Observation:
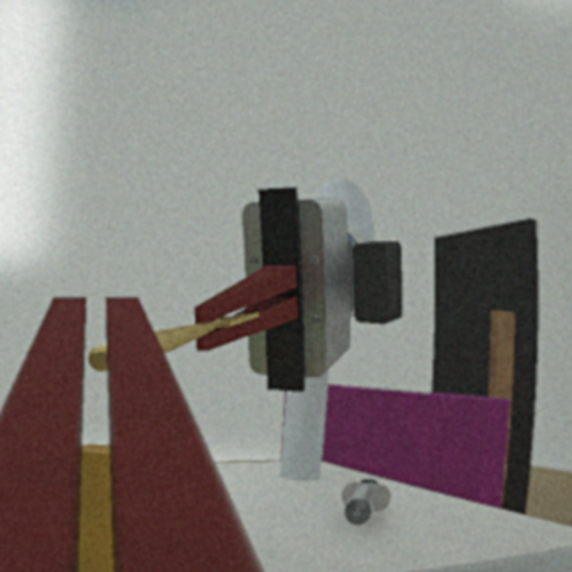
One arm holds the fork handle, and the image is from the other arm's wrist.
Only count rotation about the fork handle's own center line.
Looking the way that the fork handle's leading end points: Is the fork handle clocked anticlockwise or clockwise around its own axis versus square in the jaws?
Clockwise
